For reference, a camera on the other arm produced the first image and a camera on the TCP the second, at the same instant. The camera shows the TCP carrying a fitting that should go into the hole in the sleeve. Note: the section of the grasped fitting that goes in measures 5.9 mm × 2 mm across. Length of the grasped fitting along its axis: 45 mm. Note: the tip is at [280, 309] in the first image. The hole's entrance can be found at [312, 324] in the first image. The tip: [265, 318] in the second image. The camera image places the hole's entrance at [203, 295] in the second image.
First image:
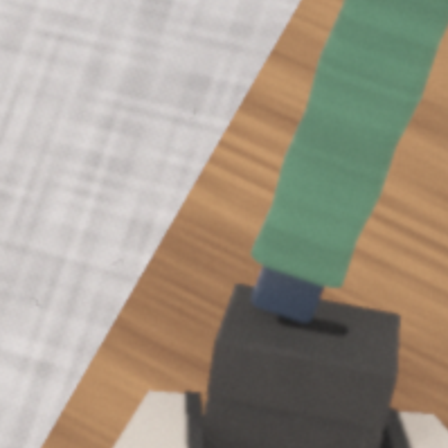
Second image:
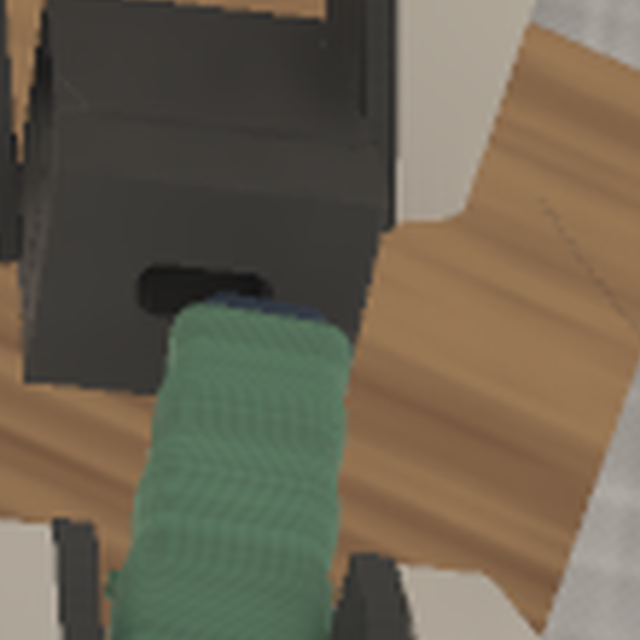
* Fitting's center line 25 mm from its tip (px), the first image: [382, 46]
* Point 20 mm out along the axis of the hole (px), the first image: [356, 106]
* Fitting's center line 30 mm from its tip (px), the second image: [222, 605]
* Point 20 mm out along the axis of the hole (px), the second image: [239, 508]
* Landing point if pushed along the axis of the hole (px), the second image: [263, 312]
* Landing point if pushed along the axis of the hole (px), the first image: [279, 315]
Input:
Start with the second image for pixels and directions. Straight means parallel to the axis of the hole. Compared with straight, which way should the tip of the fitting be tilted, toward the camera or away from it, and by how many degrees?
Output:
Toward the camera, 7°
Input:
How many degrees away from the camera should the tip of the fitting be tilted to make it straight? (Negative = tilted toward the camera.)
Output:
-7°
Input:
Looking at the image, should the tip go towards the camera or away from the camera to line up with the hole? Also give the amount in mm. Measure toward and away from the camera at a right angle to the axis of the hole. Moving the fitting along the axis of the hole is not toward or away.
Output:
Towards, 1.6 mm
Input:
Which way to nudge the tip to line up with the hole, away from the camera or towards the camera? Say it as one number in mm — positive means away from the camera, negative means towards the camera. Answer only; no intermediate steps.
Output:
-1.6
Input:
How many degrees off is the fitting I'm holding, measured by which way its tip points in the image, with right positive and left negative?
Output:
8°
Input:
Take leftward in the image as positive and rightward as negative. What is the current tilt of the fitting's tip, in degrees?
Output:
-8°
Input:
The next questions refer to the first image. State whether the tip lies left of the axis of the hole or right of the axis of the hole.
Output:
Left
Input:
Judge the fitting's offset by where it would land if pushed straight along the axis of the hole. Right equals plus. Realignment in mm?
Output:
3.1 mm
